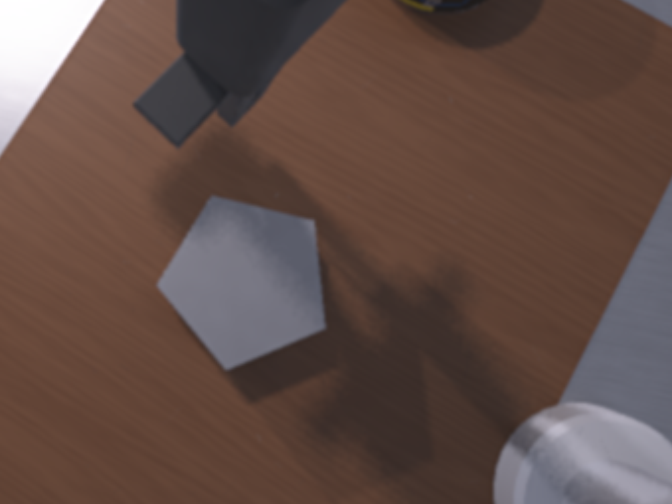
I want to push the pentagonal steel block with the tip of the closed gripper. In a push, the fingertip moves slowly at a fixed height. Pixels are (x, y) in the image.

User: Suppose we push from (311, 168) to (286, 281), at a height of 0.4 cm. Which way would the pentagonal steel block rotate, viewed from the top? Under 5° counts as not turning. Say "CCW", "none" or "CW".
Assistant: CW
